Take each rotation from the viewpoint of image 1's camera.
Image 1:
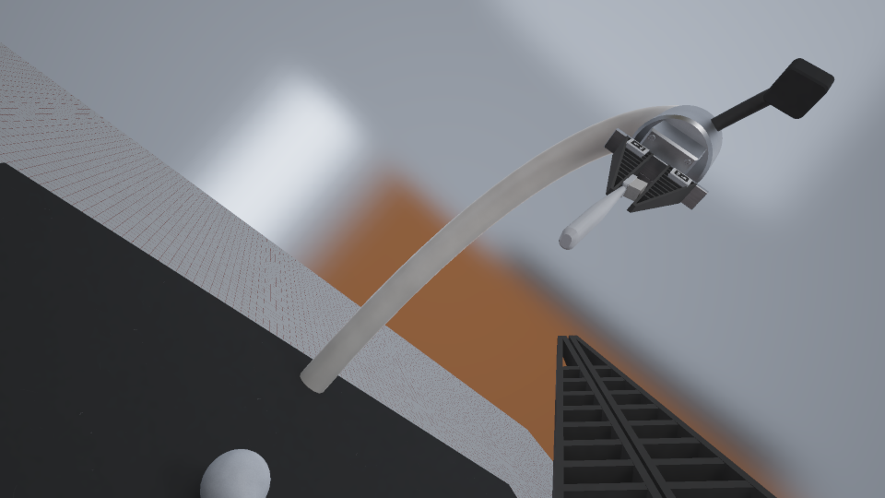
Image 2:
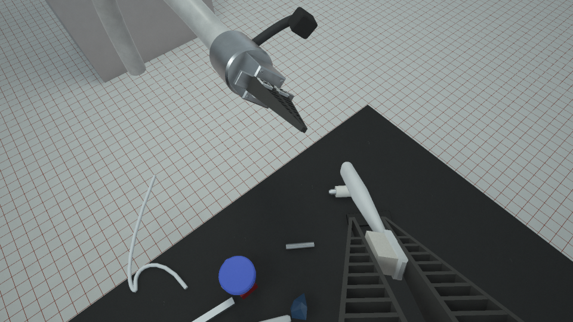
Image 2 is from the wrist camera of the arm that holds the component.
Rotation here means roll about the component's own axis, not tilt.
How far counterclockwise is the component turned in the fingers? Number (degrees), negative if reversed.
10.8

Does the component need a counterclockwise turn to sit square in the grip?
No
